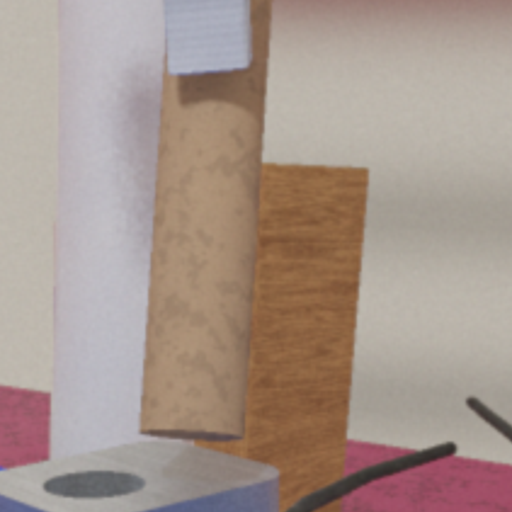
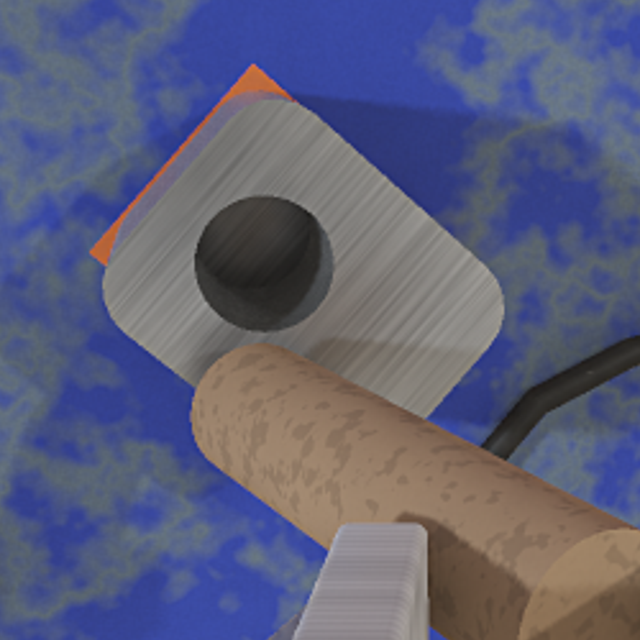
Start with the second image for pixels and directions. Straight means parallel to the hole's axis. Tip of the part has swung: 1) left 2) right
1
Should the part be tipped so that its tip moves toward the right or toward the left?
Its tip should move toward the right.
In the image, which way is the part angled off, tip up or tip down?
Tip up
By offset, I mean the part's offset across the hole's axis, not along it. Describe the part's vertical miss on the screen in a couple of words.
Too far down
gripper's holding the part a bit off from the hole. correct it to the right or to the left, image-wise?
to the right
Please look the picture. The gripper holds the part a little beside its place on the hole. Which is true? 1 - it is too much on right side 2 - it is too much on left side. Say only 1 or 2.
2
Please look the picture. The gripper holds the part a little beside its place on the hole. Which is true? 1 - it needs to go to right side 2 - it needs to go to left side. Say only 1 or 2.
1
